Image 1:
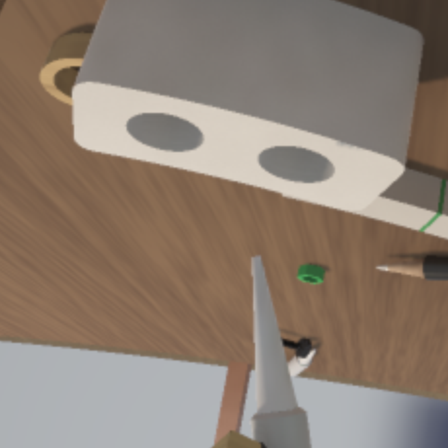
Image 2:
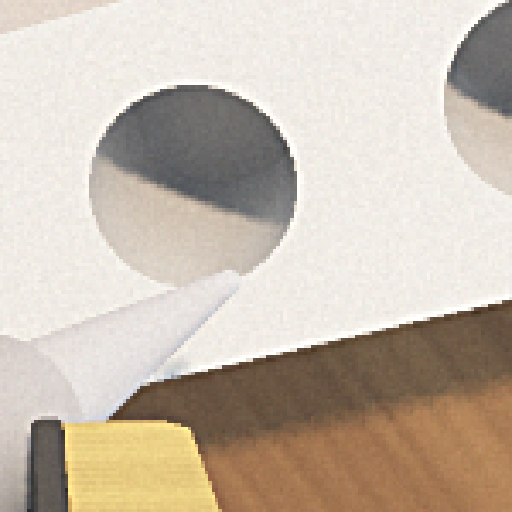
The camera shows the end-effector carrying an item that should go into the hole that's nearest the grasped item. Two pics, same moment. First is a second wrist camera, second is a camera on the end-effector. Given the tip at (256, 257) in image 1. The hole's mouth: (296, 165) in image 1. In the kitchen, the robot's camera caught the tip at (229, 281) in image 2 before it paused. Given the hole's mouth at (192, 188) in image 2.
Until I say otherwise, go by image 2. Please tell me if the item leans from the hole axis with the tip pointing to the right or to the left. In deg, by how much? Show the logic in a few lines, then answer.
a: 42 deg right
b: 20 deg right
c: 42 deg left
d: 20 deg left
Tip at (229, 281)
20 mm back along its center line: (85, 372)
If it were straight, that would be at (205, 388)
The difference has a component of 119.9 px to the left
At about 17.1 px/mm, that's 119.9 / 17.1 = 7.0 mm
Its tail end leans asin(7.0 / 20) = 20° that way, so its tip points to the right
Answer: b
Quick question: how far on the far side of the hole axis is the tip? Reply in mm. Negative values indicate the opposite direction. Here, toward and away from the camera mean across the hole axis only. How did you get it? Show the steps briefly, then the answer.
Image 2: tip at (229, 281), hole at (192, 188)
Image 1: tip at (256, 257), hole at (296, 165)
Let g be the gap along the axis, d the offset away from image 2's camera, and s the offset to the right in image 2
s ≈ 4.2 mm
In image 2 it looks 5.0 mm out along the axis: 0.28 g + 0.96 d - 0.04 s = 5.0
In image 1 it looks 18.2 mm out along the axis: 0.89 g - 0.35 d - 0.3 s = 18.2
Solving: g = 21.5 mm, d = -0.9 mm
Answer: -0.9
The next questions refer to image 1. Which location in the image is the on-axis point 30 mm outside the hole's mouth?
(267, 306)
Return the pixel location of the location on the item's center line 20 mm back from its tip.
(271, 363)
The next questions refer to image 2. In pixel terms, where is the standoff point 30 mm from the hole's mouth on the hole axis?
(151, 321)
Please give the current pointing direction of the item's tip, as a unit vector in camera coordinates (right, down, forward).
[0.52, -0.37, 0.77]
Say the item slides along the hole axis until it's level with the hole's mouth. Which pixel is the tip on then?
(251, 189)
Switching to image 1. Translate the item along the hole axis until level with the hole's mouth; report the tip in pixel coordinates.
(277, 157)
